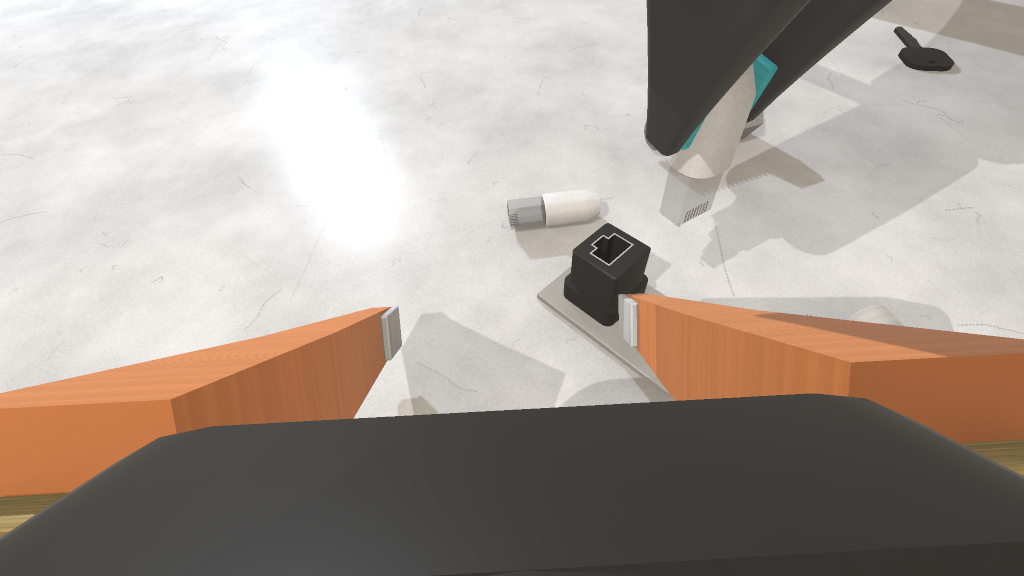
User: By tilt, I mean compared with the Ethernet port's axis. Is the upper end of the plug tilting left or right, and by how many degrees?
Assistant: Left, 2 degrees
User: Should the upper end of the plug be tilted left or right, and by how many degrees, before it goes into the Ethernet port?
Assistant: Right, 2 degrees
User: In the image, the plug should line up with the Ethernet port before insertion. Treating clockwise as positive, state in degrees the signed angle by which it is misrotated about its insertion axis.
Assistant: +13°
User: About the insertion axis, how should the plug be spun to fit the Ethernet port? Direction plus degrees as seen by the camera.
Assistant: CCW 13°
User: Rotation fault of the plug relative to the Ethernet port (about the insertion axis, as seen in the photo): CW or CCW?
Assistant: CW
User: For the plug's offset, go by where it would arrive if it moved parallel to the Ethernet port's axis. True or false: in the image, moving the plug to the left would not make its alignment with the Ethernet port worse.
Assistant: True
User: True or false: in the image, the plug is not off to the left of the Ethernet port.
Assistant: True
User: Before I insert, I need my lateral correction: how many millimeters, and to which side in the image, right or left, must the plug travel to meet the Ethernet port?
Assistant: 17.4 mm, left
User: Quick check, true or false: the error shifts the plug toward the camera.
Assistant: True
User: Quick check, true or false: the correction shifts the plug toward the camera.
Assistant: False
